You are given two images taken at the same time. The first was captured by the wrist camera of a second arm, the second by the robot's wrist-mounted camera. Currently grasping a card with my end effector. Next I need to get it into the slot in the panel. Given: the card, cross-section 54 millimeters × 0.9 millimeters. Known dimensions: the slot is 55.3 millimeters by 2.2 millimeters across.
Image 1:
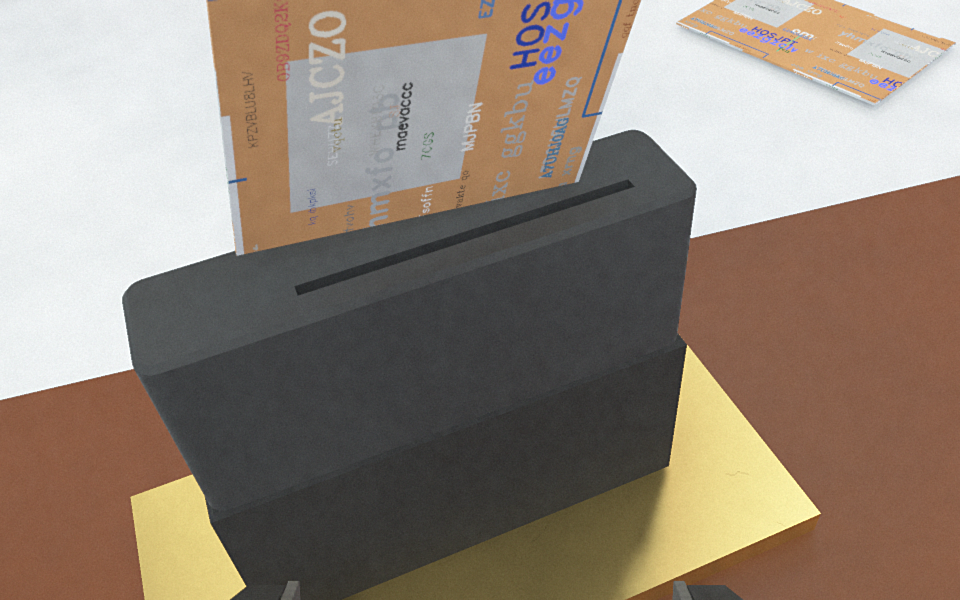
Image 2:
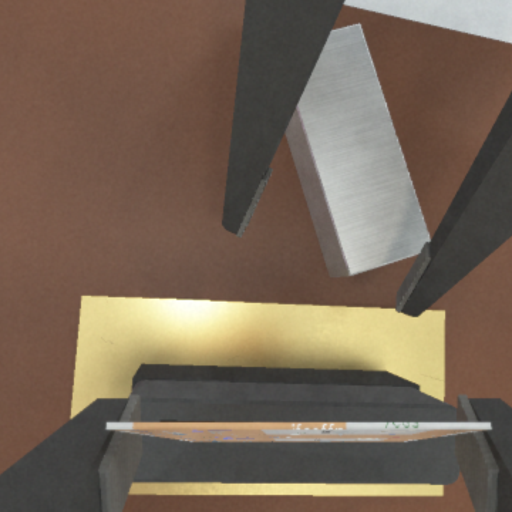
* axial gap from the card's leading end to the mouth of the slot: 5.1 mm
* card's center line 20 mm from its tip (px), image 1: (433, 111)
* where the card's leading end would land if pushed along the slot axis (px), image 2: (295, 435)
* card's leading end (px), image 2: (298, 439)
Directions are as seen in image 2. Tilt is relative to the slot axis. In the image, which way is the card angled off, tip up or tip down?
Tip down
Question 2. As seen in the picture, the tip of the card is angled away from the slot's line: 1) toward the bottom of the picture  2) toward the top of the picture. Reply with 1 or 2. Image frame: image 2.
1
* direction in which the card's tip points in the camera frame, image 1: [-0.16, 0.58, 0.80]
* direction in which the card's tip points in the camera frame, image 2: [0.00, 0.37, 0.93]
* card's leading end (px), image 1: (419, 214)
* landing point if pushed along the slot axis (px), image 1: (423, 240)
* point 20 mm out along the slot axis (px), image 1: (459, 123)
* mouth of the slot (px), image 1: (471, 234)
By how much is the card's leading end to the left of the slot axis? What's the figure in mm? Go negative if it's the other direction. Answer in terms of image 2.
-7.0
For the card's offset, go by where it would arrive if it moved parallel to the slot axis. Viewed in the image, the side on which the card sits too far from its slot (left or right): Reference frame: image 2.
Right
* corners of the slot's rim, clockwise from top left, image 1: (295, 285), (627, 179), (633, 187), (299, 295)
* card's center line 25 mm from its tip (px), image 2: (298, 437)
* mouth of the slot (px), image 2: (268, 426)
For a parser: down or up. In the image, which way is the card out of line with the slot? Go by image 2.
down
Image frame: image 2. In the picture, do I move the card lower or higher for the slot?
Move it higher in the picture.
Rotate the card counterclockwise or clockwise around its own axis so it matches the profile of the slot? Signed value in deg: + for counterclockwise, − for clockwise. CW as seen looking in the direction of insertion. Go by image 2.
-2
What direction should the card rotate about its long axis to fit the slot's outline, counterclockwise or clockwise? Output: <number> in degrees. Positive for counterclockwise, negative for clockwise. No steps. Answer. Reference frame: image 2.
-2
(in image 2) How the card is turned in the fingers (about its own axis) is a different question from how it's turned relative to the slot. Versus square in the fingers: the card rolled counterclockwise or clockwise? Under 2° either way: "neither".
neither
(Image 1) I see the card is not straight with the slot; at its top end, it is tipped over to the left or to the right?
It is tipped to the right.
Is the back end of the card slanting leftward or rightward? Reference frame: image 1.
It slants rightward.
